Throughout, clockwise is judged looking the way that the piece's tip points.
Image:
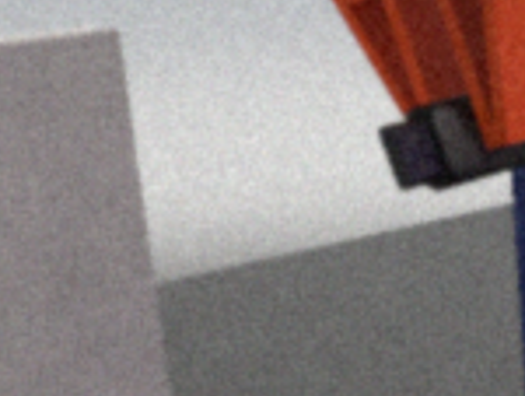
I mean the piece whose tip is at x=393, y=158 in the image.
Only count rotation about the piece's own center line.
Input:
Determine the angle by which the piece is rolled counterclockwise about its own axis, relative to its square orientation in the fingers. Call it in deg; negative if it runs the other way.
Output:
-6
